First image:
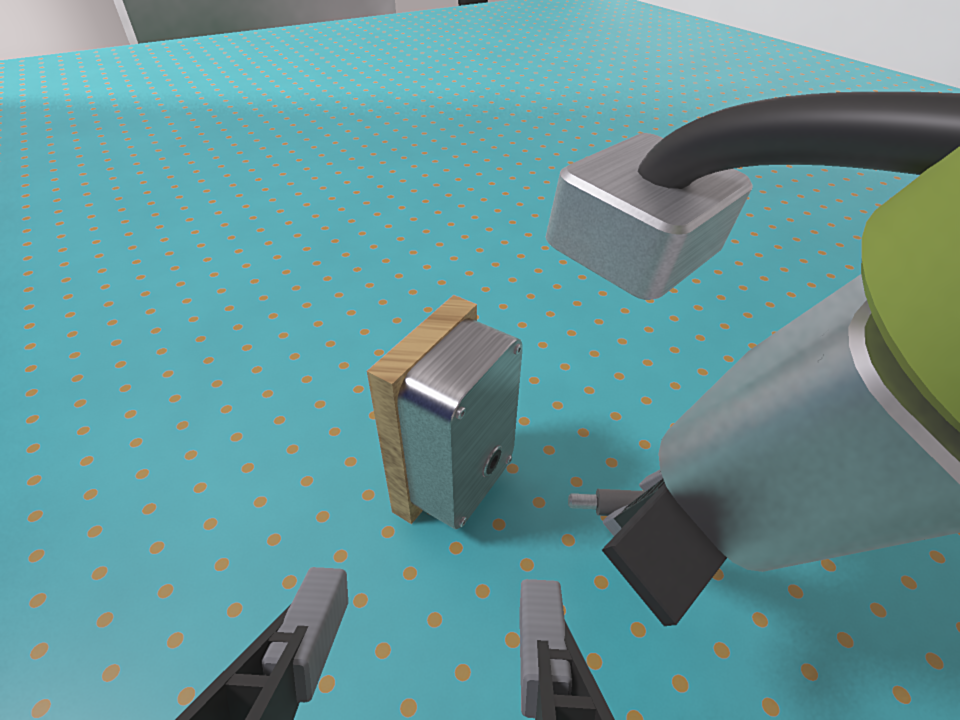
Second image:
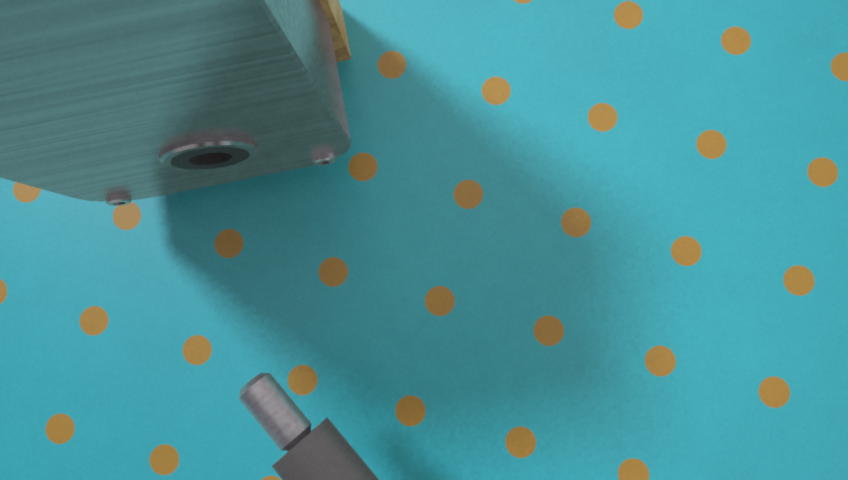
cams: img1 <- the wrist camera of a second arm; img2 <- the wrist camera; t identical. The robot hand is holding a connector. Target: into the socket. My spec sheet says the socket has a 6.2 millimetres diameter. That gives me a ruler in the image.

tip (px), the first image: (568, 500)
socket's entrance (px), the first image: (493, 461)
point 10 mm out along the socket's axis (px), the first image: (515, 473)
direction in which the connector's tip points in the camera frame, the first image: [-1.00, -0.04, 0.02]
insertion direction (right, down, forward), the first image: [-0.84, -0.38, 0.39]
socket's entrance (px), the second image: (210, 158)
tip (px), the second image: (251, 381)
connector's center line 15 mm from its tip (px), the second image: (318, 463)
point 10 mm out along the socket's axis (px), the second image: (221, 224)
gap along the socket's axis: 33.2 mm
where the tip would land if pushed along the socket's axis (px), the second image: (215, 158)
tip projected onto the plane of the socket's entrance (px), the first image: (494, 461)

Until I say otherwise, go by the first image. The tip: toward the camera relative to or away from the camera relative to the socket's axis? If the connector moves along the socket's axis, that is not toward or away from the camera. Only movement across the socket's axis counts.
away

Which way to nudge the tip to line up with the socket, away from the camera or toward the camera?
toward

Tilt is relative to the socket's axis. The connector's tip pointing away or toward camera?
toward

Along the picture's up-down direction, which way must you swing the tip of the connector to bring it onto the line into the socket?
Upward

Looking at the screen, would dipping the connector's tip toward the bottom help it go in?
No

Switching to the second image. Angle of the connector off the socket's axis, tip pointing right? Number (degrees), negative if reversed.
-29

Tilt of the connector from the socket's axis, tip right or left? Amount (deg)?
left, 29°
